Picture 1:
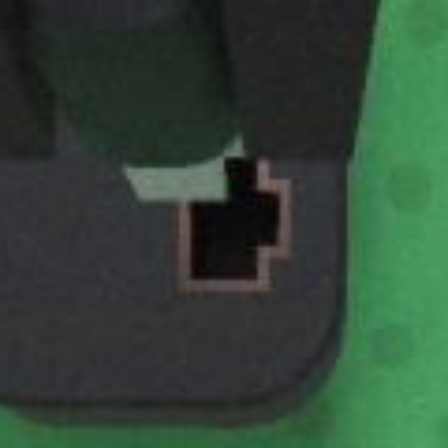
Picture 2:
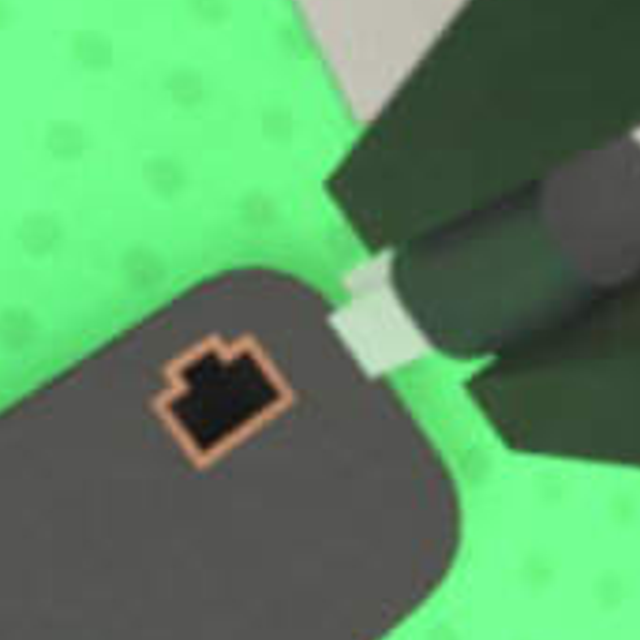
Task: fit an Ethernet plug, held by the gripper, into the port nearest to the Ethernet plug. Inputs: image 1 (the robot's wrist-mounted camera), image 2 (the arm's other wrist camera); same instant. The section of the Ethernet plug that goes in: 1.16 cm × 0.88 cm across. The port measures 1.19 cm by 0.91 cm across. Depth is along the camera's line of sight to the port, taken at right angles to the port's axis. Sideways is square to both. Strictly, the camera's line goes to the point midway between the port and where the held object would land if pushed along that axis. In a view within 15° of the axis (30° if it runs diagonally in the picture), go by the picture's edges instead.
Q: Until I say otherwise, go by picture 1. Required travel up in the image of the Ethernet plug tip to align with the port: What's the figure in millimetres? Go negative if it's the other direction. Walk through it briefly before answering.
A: Tip at (181,119), port at (223,219)
Gap along the axis ≈ 41.2 mm
Pushed straight in, it lands at (224,238)
Its miss has a component of 19.7 px down in the image
Scale that way ≈ 10.38 px/mm
Offset = 19.7 / 10.38 = 1.9 mm
So: 1.9
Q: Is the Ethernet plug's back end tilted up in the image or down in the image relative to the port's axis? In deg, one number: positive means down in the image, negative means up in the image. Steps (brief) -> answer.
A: Tip at (181,119)
20 mm back along its center line: (148,27)
If it were straight, that would be at (148,27)
The difference has a component of 0.0 px down in the image
At about 16.85 px/mm, that's 0.0 / 16.85 = 0.0 mm
Its back end leans asin(0.0 / 20) = 0° that way
So: 0
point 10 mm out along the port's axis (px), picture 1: (215,194)
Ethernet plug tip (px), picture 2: (394,314)
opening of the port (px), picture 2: (225,400)
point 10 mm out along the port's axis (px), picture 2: (257,385)
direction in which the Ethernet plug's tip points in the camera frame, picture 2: [-0.57, 0.16, 0.81]
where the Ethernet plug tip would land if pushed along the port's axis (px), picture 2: (237,390)
